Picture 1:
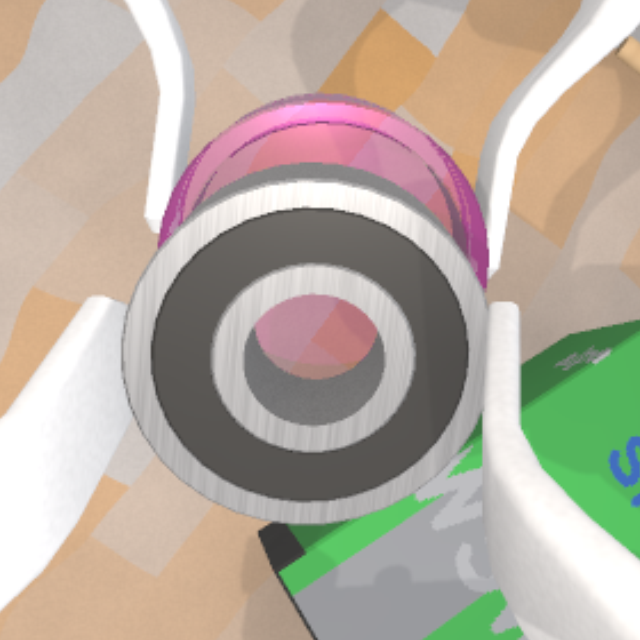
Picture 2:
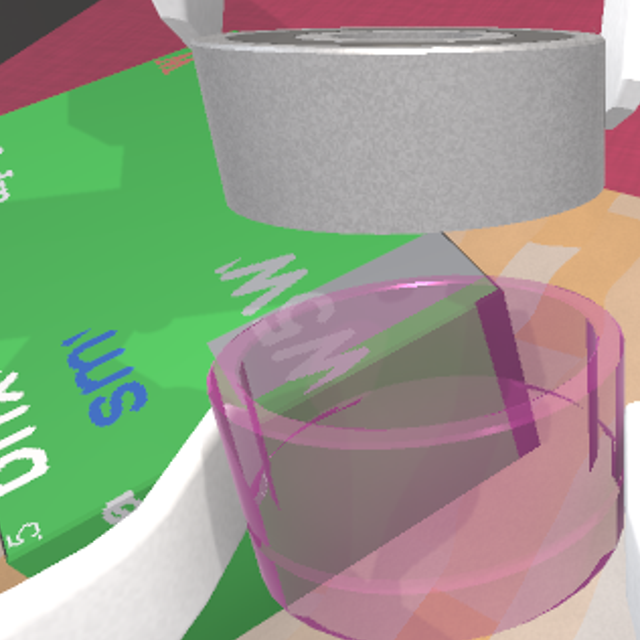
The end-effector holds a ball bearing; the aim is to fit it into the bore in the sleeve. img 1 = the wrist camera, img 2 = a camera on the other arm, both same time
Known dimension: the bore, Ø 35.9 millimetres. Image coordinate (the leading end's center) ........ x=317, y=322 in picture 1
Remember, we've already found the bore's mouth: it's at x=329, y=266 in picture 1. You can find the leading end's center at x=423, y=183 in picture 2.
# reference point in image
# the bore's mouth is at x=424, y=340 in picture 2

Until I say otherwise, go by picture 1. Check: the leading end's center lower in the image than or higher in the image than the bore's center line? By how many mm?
Lower, 2.7 mm
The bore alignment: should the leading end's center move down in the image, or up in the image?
Up
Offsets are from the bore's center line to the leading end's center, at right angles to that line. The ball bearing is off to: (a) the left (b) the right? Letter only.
a
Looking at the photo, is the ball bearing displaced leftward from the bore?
Yes
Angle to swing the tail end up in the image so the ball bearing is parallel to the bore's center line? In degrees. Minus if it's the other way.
+0.1
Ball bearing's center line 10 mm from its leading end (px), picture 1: x=315, y=351
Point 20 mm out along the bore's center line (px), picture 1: x=333, y=309
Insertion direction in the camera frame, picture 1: [-0.20, -0.24, 0.95]
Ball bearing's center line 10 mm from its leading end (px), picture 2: x=411, y=72
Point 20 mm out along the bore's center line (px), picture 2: x=396, y=139
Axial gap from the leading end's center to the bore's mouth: 15.3 mm
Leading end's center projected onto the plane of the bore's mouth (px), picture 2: x=441, y=328
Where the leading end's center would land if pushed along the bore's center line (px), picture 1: x=316, y=287
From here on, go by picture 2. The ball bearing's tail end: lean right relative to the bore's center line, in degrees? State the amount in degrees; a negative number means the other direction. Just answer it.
+1.2
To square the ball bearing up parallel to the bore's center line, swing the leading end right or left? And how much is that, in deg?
Right, 1.2 deg
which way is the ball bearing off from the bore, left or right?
right
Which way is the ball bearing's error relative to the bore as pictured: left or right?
Right
